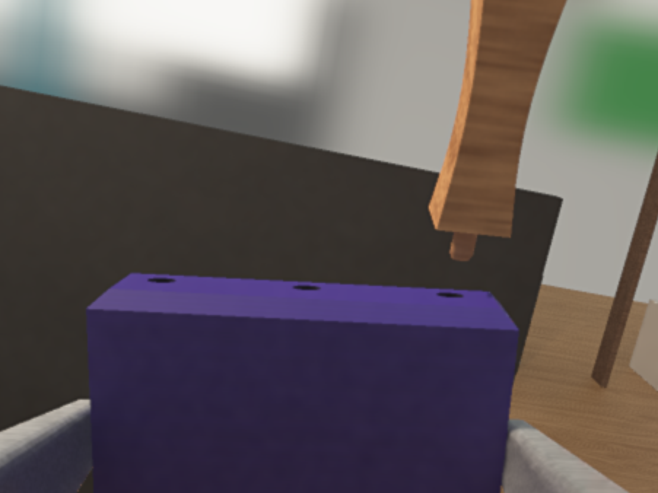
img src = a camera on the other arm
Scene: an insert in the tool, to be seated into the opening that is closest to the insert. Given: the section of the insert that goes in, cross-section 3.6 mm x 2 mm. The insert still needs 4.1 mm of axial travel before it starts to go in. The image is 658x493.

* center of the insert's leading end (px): (460, 258)
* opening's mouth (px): (450, 295)
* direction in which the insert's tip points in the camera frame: [-0.13, 0.90, 0.42]
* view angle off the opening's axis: 74°
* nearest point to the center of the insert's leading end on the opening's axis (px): (452, 267)
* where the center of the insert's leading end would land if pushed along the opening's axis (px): (458, 284)
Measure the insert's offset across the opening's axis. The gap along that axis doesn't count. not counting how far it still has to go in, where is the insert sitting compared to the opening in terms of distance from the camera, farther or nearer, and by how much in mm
farther, 6.4 mm
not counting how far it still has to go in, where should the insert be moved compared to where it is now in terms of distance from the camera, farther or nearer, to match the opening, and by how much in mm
nearer, 6.4 mm
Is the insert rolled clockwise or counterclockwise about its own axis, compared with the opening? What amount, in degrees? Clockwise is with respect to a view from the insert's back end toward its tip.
Unclear from this view: somewhere between 16° clockwise and 13° counterclockwise. I'd look again from closer, or from another side.
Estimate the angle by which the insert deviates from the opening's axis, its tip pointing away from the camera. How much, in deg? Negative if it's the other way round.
12
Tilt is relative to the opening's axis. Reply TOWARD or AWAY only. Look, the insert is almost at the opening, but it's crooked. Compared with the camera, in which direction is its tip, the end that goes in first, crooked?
AWAY
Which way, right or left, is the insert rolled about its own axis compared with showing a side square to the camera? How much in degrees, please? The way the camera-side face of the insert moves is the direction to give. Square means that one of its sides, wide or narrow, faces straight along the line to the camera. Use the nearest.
Hard to tell from this view: probably between 7° right and 36° right. A closer look or another angle would help.
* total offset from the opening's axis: 6.4 mm
